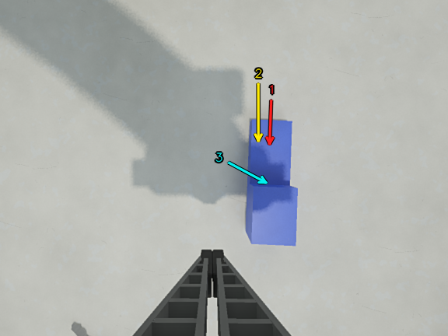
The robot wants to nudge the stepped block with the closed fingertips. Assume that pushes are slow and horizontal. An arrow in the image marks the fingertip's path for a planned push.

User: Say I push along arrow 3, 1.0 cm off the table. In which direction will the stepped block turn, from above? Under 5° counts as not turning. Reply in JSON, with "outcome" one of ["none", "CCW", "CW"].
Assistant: {"outcome": "CW"}
